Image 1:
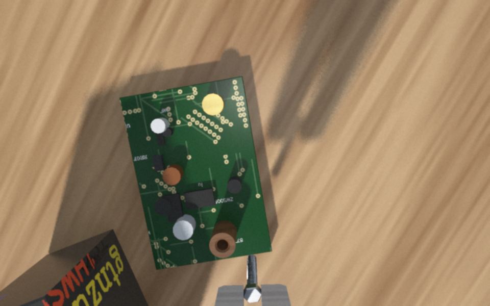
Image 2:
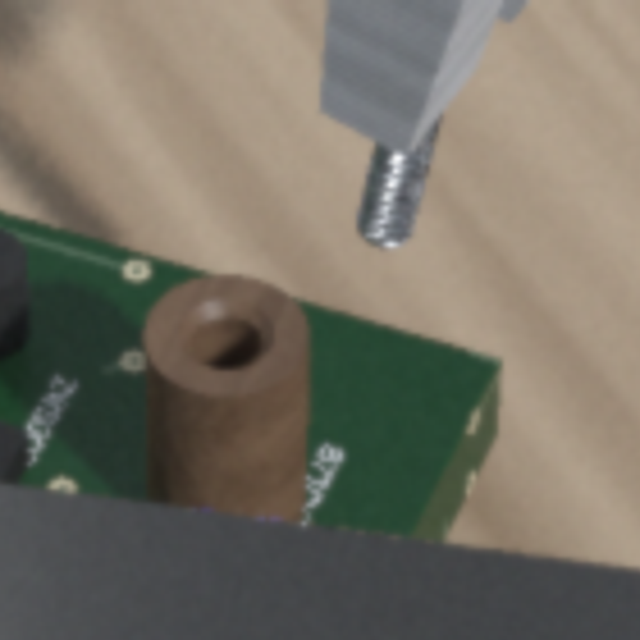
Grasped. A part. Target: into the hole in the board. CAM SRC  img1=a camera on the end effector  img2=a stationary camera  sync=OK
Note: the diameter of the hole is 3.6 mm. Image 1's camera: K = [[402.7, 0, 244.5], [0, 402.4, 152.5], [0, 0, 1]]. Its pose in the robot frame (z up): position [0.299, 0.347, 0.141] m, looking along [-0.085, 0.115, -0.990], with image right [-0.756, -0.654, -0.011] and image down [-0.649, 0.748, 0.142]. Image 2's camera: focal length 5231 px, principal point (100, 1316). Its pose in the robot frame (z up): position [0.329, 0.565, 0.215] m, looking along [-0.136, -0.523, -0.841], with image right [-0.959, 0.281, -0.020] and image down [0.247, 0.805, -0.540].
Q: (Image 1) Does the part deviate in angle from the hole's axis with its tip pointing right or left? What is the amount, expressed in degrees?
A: Left, 1°
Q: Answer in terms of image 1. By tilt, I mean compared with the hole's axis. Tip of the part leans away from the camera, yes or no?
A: No
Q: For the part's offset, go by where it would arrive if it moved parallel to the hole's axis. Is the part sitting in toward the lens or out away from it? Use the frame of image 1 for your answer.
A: out
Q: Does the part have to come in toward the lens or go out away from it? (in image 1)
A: in
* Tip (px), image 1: (251, 258)
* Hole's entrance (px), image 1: (222, 245)
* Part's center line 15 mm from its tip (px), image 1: (252, 287)
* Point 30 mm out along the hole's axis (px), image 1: (214, 291)
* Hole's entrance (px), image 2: (226, 334)
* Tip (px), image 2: (384, 227)
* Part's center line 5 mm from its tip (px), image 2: (400, 162)
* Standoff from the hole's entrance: 1.4 mm
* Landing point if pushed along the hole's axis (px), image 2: (383, 248)
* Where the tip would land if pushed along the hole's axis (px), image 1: (251, 256)
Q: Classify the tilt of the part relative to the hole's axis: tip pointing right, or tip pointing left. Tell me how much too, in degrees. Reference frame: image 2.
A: Left, 8°
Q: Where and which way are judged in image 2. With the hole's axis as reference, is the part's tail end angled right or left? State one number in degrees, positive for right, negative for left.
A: +8
